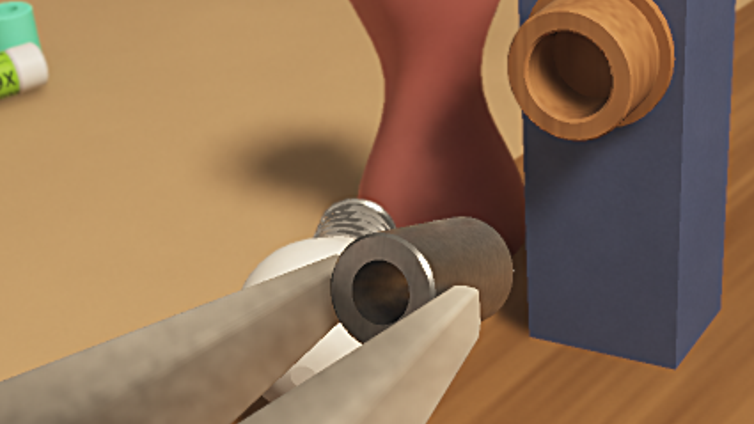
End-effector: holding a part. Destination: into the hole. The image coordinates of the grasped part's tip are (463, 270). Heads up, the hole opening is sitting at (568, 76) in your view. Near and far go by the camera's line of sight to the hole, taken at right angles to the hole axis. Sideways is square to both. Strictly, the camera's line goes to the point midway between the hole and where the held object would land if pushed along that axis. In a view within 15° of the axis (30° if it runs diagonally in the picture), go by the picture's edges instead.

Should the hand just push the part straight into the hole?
Not yet. Swing the part's back end 13° toward the bottom of the picture and 16° away from the viewer, pivoting on its leading end. Shift the part 11.1 mm toward the top of the picture and 2.3 mm away from the viewer. Then guide it straight in.
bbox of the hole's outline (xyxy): [527, 32, 610, 120]
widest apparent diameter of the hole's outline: 92 px
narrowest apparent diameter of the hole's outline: 79 px
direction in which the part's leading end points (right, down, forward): [0.49, -0.18, 0.85]
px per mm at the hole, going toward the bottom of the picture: 6.1
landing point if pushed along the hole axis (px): (622, 119)
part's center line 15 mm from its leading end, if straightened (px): (409, 322)
